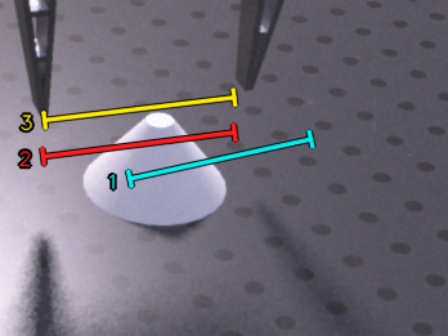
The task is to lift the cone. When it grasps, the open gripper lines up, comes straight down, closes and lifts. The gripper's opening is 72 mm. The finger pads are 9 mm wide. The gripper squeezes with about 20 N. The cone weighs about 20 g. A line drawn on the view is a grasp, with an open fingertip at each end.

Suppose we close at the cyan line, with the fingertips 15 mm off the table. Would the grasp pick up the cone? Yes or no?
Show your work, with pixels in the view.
Open fingertips: (129, 178) and (310, 139)
Way in: clear.
The fingers overlap it by 5 mm from their tips.
They only catch its edge, so the first finger pushes it aside.
Answer: No
